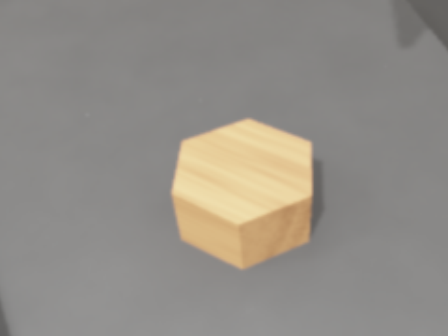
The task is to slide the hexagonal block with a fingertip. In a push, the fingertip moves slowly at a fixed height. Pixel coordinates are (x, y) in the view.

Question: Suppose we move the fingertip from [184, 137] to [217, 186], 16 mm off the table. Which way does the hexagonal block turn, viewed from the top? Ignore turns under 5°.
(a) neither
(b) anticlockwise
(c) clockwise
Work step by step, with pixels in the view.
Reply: In the view, it goes mostly down.
The center of mass is at [245, 191].
The push's line passes left of the center of mass.
Pushing down, left of the center of mass, turns it counterclockwise.
Answer: b
